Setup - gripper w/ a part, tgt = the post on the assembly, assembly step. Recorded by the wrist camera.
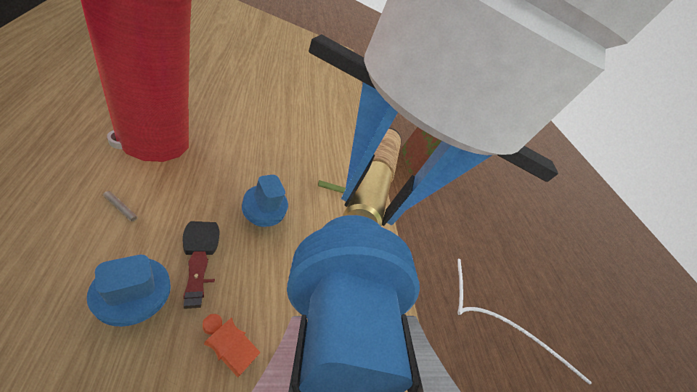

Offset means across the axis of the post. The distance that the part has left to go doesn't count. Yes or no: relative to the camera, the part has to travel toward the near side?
No

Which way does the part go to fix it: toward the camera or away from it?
Away from the camera, 5.2 mm.

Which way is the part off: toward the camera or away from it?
Toward the camera, 5.2 mm.

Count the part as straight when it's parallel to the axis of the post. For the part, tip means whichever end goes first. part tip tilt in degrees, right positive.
-14

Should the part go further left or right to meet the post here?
right
